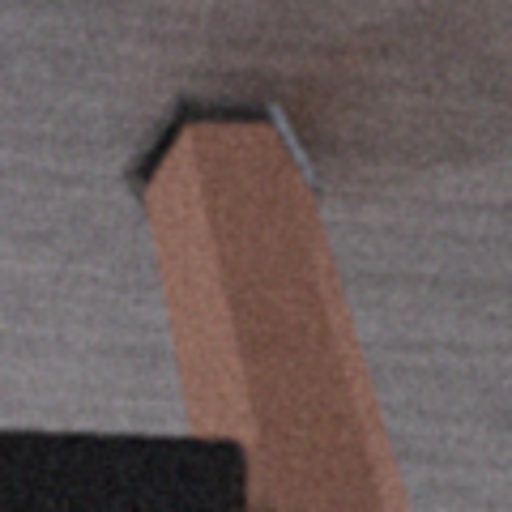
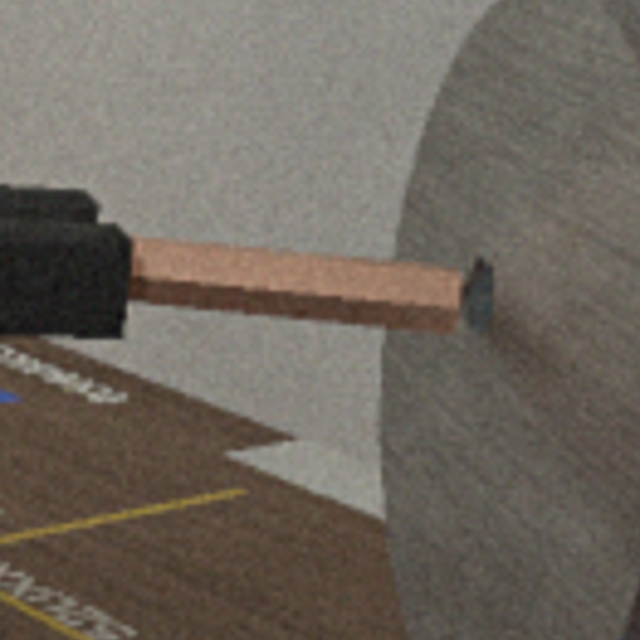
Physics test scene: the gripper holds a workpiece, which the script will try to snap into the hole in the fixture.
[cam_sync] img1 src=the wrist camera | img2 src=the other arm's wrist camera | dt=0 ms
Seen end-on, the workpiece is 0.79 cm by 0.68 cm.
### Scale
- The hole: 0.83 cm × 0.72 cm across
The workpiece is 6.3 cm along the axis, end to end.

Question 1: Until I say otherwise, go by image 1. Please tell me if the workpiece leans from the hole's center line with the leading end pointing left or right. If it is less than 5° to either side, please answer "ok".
left
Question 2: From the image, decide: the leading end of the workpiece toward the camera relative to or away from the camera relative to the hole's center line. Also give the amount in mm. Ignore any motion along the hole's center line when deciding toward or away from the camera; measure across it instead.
0.6 mm toward
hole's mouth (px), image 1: (222, 180)
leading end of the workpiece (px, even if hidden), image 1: (228, 187)
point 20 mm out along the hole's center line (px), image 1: (170, 352)
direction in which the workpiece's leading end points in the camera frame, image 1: [-0.22, -0.44, 0.87]
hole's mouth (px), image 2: (479, 299)
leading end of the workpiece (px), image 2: (458, 301)
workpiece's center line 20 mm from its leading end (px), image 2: (271, 282)
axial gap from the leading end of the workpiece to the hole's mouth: 2.0 mm
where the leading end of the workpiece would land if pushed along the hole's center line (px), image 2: (477, 302)
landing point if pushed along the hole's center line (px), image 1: (232, 172)
